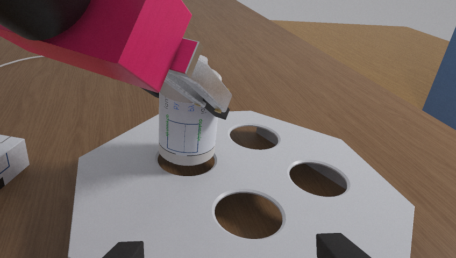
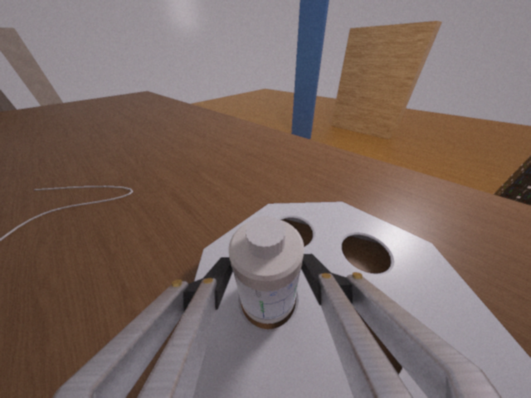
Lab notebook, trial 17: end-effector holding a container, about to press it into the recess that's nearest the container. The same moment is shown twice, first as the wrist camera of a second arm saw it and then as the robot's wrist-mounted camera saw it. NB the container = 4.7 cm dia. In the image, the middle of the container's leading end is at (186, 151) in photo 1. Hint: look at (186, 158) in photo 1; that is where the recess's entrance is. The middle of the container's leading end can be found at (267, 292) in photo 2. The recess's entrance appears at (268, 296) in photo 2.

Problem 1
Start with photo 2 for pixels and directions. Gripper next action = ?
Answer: It's lined up and straight, so push it straight in.
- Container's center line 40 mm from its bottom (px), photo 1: (189, 108)
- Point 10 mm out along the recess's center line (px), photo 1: (187, 148)
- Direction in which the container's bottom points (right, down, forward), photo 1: [-0.10, 0.88, 0.47]
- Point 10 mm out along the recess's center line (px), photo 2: (268, 291)
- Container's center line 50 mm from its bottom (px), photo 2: (266, 260)
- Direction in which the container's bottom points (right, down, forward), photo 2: [0.03, 0.77, 0.64]
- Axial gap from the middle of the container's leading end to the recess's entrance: 7 mm
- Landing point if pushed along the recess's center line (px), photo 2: (268, 296)
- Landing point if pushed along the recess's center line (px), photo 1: (186, 158)
